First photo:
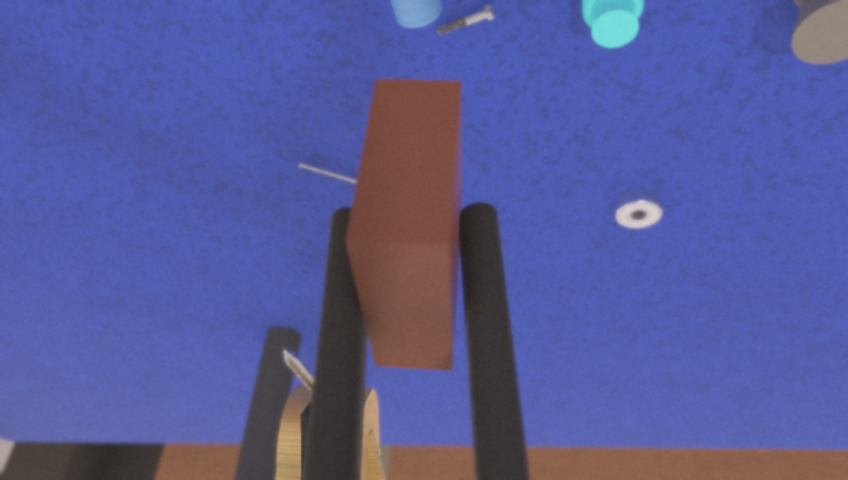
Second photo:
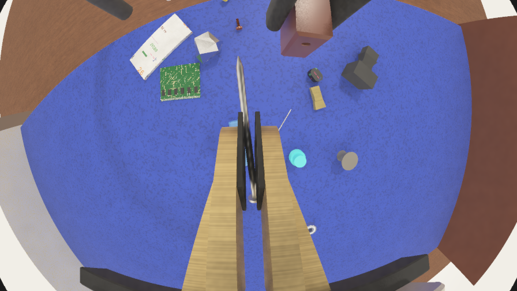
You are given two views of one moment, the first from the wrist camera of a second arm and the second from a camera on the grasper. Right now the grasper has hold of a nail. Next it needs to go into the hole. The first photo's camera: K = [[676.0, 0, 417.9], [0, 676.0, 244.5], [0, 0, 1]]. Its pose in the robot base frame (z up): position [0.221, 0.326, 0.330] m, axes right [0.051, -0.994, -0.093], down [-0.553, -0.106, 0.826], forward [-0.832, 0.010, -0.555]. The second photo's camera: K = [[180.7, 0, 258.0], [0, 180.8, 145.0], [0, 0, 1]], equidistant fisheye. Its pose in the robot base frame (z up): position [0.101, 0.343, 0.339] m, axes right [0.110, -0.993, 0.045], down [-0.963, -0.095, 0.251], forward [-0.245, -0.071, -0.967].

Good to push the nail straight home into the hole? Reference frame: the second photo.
Not yet. Swing the nail's back end 5.7° to the left and 4.7° nearer to the camera, pivoting on its tip. Shift the nail 21.8 mm to the right and 6.0 mm further from the camera. Then guide it straight in.
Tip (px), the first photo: x=284, y=350
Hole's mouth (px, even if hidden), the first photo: x=415, y=324
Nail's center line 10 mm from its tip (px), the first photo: x=302, y=371
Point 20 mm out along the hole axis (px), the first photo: x=421, y=376
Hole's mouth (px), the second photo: x=305, y=44
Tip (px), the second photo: x=238, y=56
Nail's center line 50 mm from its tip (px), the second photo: x=255, y=199
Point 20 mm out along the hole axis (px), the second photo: x=306, y=101
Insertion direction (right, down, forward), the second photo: [0.00, -0.97, -0.23]
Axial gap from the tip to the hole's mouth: 6.2 mm
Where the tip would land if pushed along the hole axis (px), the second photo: x=238, y=38
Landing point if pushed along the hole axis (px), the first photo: x=276, y=332
